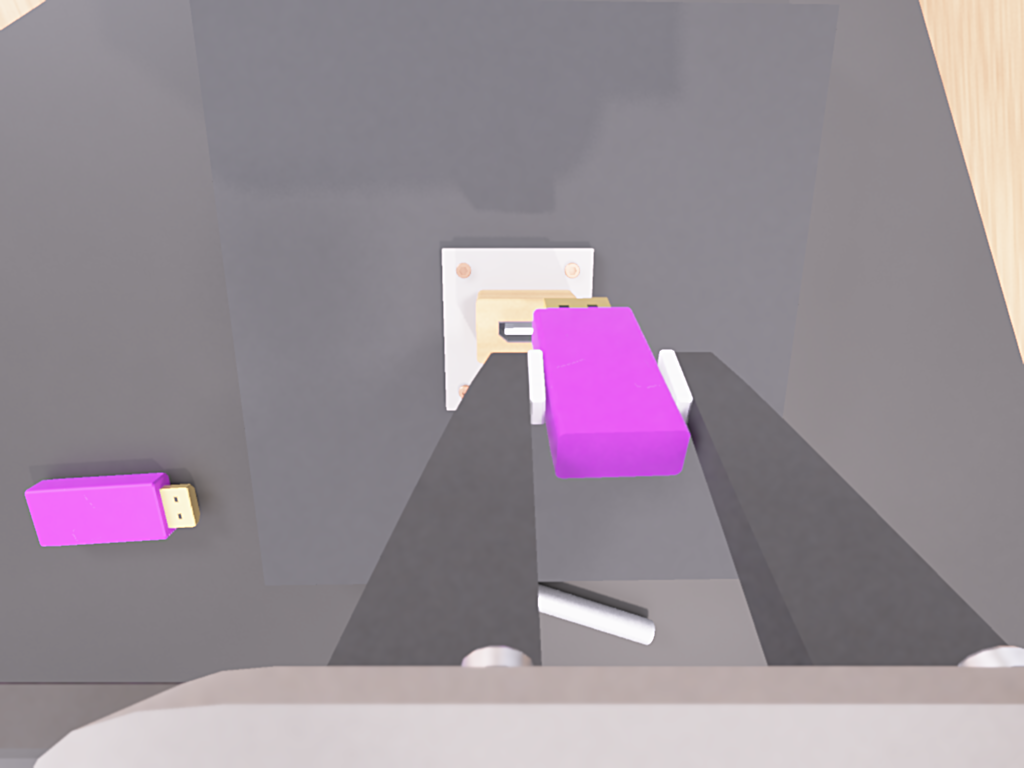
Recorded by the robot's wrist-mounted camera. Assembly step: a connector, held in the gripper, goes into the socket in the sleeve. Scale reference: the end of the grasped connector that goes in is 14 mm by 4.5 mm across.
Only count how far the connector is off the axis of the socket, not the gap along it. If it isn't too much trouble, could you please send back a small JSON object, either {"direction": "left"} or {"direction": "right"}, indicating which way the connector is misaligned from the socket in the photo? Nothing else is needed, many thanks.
{"direction": "right"}

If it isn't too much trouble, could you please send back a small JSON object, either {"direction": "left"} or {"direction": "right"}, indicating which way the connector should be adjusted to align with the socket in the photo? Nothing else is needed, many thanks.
{"direction": "left"}

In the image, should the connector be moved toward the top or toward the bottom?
Bottom

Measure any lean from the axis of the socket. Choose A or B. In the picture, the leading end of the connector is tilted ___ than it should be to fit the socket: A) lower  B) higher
B

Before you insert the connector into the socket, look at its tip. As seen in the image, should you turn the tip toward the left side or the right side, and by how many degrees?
The right side, 2 degrees
